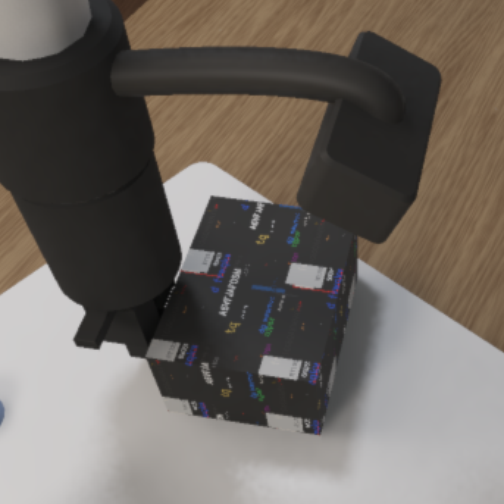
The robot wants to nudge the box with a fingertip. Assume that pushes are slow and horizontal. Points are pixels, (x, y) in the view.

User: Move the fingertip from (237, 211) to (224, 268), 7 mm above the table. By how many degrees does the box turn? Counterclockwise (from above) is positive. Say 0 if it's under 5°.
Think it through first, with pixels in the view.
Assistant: In the view, it goes mostly down.
The center of mass is at (264, 311). Projected to the push's height, it's at (267, 332).
The push's line passes left of the center of mass.
Pushing down, left of the center of mass, turns it counterclockwise.
Answer: 12
